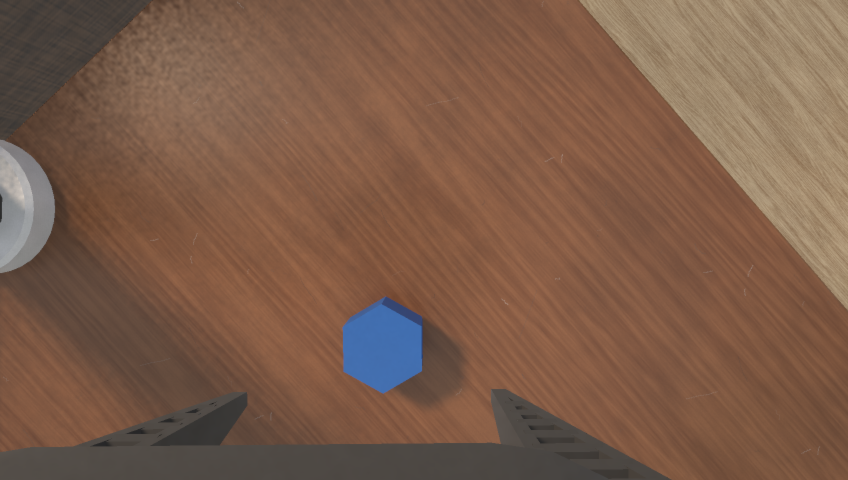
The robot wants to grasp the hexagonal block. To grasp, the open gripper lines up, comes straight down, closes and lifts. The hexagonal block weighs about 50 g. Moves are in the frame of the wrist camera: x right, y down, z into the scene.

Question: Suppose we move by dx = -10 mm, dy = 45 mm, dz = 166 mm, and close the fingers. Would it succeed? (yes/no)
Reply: no
